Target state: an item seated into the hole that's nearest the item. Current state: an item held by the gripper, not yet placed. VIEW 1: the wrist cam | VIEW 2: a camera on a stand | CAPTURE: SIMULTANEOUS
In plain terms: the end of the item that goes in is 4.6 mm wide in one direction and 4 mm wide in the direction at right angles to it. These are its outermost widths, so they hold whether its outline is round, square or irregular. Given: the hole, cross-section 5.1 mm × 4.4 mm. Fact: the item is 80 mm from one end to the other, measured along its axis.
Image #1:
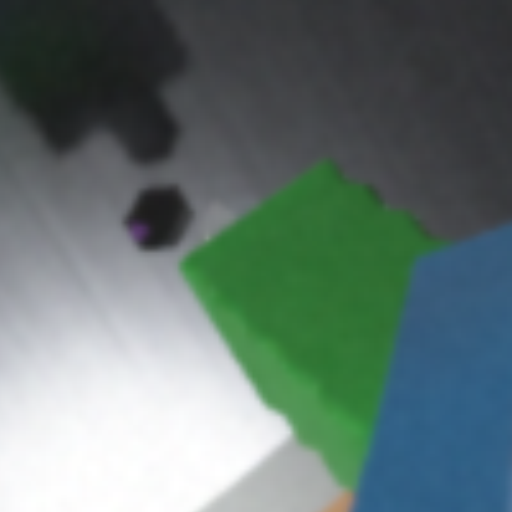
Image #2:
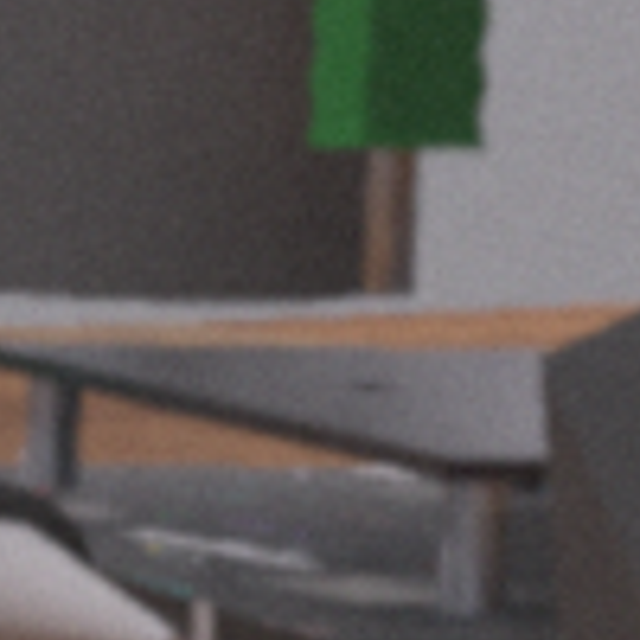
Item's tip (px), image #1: x=230, y=226
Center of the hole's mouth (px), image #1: x=159, y=218
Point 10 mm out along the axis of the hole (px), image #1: x=210, y=258
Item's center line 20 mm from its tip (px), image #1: x=348, y=326
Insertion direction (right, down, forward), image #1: [-0.51, -0.13, 0.85]
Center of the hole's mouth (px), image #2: x=370, y=387
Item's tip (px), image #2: x=389, y=296
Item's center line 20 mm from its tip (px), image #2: x=399, y=60
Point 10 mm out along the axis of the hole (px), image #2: x=377, y=270
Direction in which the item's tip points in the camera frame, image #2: [-0.03, 1.00, 0.08]
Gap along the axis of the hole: 7.9 mm
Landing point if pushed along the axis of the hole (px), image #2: x=384, y=390
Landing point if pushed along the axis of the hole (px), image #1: x=188, y=196
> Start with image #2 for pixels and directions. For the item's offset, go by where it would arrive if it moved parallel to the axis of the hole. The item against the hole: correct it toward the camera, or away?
away
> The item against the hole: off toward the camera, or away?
toward the camera
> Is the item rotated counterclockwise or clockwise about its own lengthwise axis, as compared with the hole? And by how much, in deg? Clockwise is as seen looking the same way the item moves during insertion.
0°
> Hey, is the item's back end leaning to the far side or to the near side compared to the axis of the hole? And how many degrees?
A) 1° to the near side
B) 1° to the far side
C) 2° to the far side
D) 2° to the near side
C
